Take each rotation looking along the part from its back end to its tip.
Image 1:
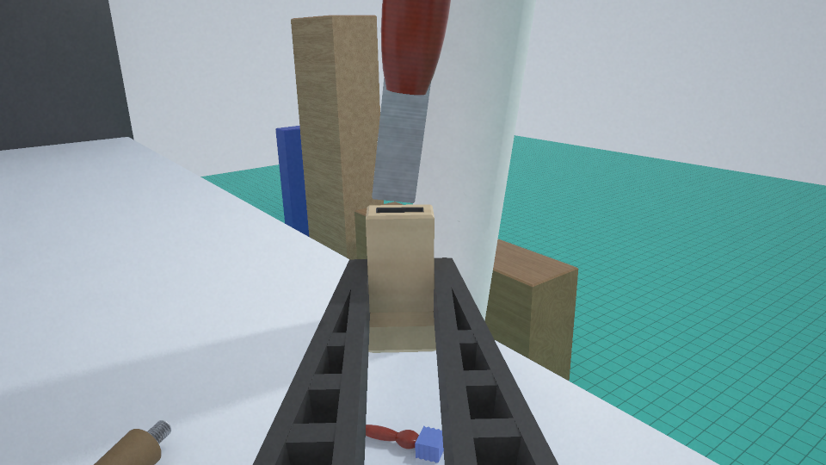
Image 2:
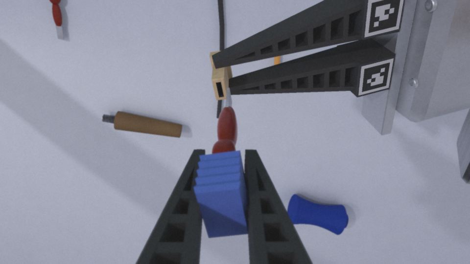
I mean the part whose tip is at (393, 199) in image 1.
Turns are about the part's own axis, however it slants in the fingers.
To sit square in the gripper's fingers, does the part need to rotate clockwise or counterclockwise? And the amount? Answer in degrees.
Clockwise, 10.3°
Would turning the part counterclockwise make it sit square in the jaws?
No
